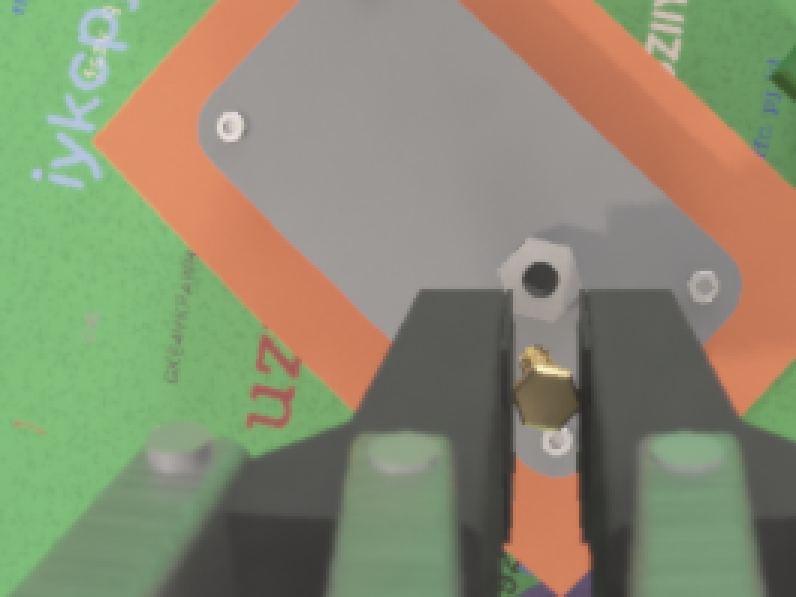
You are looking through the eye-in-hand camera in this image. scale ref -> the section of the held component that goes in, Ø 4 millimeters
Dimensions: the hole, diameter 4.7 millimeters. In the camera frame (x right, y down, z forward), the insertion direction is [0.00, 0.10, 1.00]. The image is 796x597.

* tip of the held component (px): (535, 360)
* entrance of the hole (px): (540, 280)
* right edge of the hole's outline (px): (559, 280)
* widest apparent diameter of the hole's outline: 37 px
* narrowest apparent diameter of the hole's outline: 37 px
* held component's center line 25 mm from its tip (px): (546, 399)
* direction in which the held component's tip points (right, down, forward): [-0.05, 0.09, 0.99]
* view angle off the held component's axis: 9°
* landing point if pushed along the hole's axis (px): (536, 355)
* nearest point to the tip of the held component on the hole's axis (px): (540, 282)
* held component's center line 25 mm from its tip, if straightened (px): (533, 396)
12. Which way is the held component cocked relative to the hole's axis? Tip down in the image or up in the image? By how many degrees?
up, 1°
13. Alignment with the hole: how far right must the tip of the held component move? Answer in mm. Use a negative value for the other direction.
0.5
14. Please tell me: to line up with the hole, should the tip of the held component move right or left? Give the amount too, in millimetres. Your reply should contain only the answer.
right, 0.5 mm
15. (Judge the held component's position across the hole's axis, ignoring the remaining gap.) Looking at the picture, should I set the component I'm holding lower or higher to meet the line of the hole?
higher
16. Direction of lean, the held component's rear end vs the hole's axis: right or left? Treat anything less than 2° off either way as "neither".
right
